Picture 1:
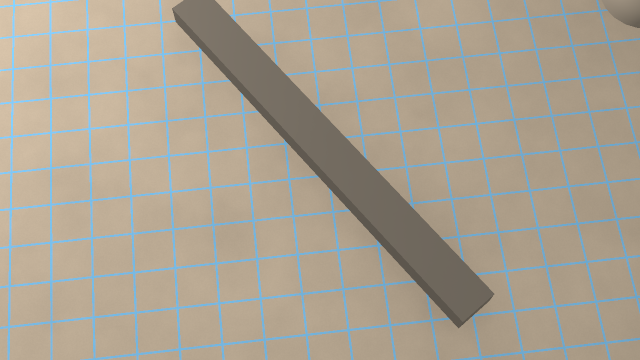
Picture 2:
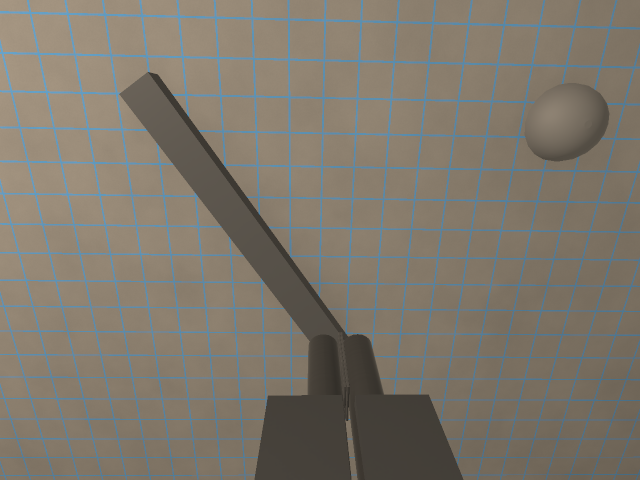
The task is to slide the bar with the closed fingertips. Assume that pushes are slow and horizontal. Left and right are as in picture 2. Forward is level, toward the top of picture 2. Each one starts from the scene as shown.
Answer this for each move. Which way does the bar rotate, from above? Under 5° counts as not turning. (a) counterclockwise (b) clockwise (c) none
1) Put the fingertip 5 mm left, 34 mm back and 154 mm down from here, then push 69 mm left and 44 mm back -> b
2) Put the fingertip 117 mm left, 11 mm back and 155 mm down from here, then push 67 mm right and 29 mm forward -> b
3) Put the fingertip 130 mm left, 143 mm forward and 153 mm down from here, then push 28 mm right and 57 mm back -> c
